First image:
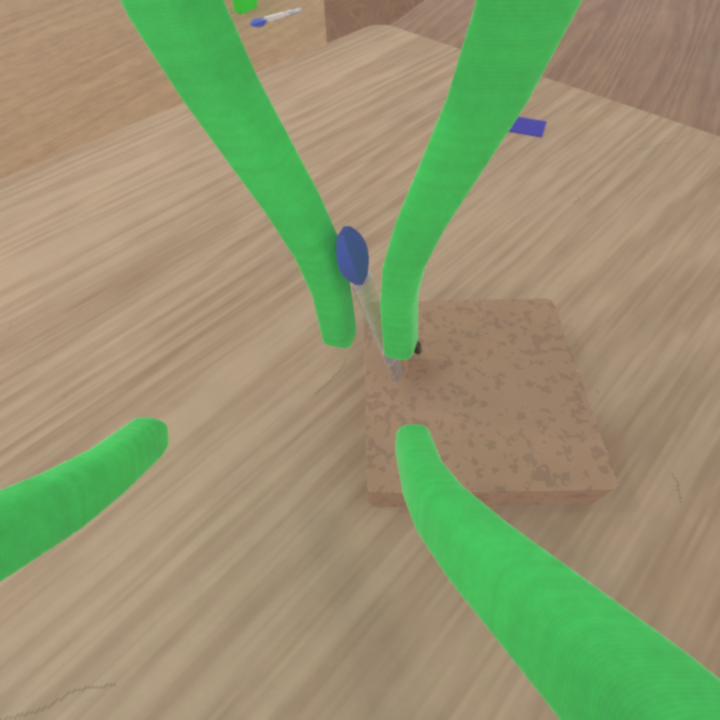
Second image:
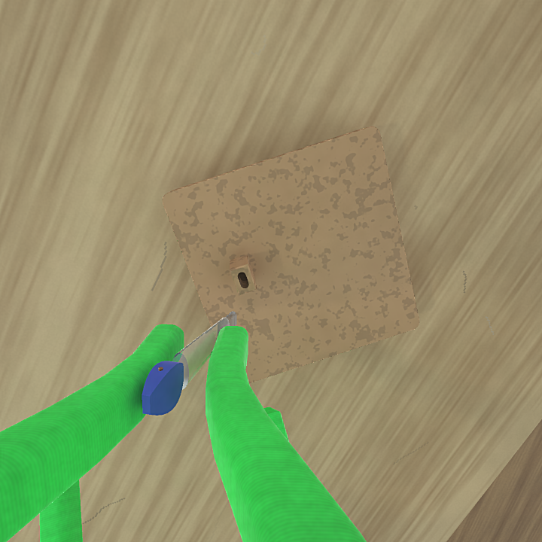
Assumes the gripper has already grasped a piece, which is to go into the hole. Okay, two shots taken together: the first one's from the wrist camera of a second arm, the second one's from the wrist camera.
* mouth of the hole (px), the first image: (417, 347)
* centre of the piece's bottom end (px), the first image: (398, 375)
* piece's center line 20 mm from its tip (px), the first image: (378, 324)
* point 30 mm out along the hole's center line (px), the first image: (428, 274)
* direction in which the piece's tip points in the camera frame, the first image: [0.30, 0.67, 0.68]
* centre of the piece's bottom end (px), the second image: (233, 318)
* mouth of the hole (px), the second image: (243, 280)
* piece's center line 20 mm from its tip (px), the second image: (207, 344)
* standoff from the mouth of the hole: 0.06 cm
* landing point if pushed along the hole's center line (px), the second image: (233, 318)
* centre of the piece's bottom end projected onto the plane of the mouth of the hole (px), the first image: (397, 376)
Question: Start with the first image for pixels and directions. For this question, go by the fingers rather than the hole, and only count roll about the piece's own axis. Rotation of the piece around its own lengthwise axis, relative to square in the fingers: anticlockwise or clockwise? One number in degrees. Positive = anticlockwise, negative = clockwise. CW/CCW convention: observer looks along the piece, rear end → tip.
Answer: 0
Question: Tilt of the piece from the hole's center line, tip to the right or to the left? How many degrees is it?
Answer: 18° right
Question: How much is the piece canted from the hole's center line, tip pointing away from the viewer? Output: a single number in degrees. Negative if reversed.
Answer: -7
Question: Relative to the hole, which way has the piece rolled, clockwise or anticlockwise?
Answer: clockwise
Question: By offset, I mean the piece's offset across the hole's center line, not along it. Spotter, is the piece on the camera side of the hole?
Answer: Yes
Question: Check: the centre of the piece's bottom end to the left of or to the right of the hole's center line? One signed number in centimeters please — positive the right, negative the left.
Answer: -0.46
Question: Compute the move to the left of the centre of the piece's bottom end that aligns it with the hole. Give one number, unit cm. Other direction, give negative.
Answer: -0.46
